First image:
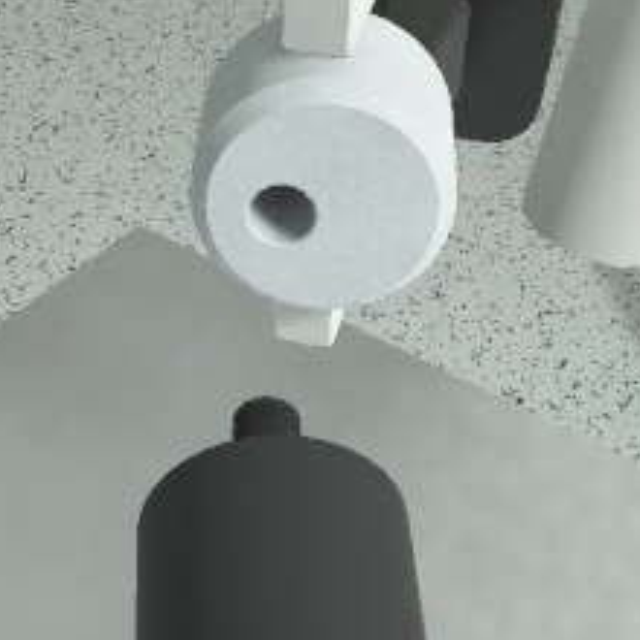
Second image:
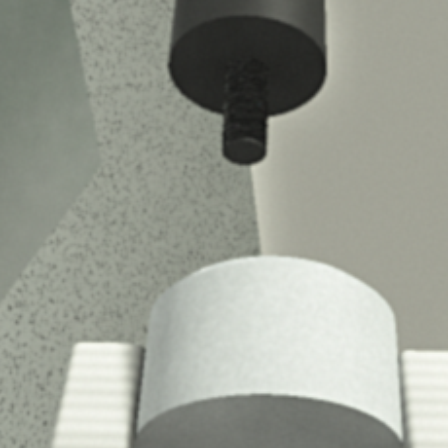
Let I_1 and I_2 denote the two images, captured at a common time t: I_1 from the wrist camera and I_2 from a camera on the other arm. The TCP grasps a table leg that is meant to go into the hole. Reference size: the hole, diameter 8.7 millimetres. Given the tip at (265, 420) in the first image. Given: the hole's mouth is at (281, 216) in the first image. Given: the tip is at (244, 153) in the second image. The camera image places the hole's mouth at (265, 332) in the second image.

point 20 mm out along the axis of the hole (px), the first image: (273, 310)
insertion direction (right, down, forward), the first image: [0.06, -0.73, 0.68]
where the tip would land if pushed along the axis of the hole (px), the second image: (234, 332)
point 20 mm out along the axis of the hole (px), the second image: (268, 223)

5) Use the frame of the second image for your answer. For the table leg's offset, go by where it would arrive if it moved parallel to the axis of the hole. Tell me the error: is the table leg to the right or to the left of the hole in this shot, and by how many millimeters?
To the left, 4.5 millimeters
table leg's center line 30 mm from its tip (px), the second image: (249, 21)

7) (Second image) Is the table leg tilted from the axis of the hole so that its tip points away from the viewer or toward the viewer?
away
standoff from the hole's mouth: 34.6 mm
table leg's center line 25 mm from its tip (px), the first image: (276, 584)
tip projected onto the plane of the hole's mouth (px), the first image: (280, 245)
